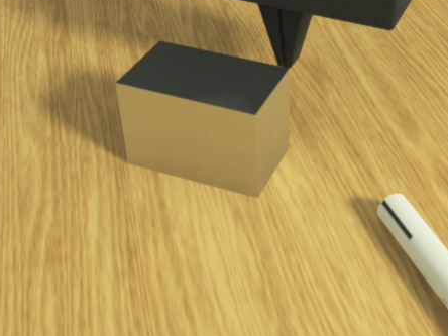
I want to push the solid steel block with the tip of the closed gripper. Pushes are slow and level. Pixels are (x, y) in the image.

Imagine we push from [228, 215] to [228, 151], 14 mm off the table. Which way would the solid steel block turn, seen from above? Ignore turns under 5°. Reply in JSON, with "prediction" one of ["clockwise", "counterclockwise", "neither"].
{"prediction": "counterclockwise"}
